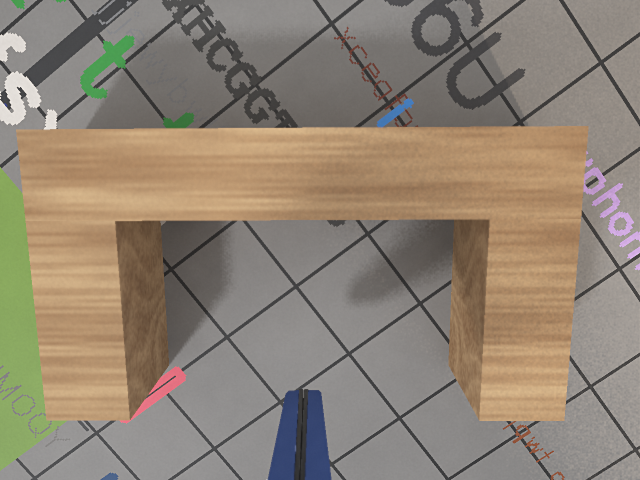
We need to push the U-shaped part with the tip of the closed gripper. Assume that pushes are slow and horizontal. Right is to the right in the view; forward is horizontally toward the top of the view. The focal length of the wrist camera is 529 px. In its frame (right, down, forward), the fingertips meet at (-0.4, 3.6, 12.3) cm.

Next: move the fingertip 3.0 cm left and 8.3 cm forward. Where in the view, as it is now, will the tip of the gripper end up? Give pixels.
(157, 16)

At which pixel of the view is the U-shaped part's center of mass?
(304, 230)

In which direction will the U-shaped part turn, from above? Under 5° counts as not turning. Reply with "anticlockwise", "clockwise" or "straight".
clockwise
